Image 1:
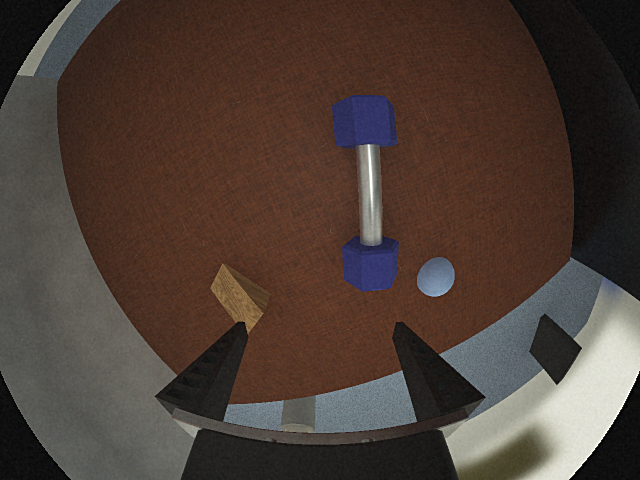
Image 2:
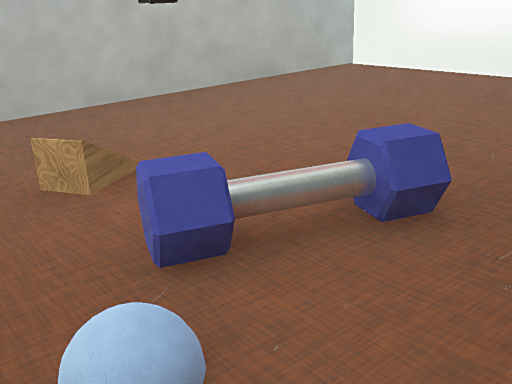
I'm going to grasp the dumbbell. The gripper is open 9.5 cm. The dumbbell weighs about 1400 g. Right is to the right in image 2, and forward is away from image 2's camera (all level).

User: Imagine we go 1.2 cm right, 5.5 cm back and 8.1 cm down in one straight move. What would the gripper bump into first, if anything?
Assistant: Nothing
